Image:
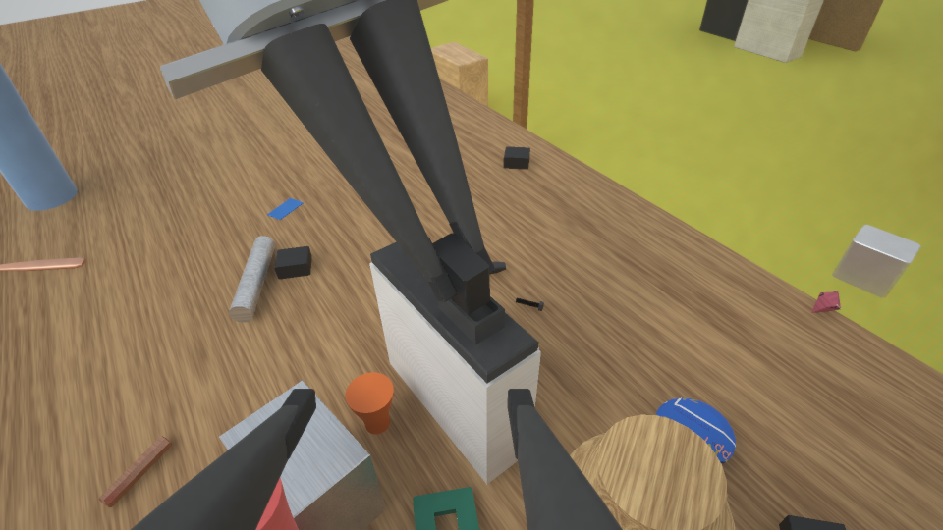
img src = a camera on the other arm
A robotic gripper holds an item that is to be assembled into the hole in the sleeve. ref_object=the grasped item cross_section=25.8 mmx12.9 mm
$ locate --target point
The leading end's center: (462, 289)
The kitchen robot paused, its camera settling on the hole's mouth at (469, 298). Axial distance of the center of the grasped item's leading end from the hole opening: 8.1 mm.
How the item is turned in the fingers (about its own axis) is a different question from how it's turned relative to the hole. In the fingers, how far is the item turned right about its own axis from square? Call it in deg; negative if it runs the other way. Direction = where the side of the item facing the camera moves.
0.0
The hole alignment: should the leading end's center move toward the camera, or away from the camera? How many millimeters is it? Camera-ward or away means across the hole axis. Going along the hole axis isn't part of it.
2 mm away
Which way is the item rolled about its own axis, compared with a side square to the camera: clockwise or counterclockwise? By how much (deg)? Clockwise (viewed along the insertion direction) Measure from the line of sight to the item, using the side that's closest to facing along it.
32.4 degrees counterclockwise
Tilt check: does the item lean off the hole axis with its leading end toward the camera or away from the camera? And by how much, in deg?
6.8 degrees away
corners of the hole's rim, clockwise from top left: (441, 289), (464, 277), (500, 308), (475, 322)
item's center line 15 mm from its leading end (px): (459, 267)
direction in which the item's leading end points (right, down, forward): [0.06, 0.66, 0.75]
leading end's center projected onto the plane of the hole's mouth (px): (462, 302)
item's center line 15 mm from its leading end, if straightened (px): (460, 264)
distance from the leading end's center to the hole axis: 4 mm
